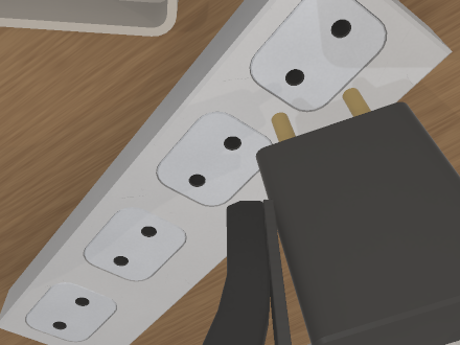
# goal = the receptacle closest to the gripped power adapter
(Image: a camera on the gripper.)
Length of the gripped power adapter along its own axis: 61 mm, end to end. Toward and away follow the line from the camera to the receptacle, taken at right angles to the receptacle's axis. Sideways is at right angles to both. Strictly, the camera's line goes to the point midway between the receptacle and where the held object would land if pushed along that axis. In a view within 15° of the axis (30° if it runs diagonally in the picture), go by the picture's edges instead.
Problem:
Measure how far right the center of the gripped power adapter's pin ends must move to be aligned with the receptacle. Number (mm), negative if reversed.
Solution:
5.7
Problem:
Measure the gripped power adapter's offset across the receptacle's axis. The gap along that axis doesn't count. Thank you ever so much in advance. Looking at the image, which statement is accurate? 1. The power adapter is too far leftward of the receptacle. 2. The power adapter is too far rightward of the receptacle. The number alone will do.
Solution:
1
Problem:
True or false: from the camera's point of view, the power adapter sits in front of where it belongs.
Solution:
False
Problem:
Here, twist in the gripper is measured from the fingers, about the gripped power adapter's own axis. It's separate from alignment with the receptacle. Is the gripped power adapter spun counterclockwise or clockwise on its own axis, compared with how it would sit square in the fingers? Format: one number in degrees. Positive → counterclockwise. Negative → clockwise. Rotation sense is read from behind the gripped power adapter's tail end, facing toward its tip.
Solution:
17
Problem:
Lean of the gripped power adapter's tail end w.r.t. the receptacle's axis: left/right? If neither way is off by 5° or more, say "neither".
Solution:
neither
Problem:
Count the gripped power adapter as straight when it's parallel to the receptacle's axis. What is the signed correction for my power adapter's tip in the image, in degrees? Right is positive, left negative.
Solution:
4°
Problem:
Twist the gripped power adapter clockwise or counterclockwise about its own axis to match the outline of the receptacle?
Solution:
counterclockwise
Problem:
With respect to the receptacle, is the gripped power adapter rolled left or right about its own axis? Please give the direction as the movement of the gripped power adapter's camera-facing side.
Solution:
right
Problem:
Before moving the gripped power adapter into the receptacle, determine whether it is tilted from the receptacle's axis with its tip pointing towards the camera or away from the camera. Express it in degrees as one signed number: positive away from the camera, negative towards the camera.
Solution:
-7
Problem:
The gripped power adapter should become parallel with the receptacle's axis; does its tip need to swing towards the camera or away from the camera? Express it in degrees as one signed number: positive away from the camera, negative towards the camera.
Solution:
7
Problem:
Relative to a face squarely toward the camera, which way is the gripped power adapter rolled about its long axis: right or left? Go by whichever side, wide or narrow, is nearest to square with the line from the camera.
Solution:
right
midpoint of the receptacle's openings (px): (317, 53)
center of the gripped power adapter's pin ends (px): (314, 105)
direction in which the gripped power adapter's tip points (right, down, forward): [-0.15, -0.61, 0.78]
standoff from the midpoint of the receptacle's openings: 18.6 mm
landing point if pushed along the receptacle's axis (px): (301, 70)
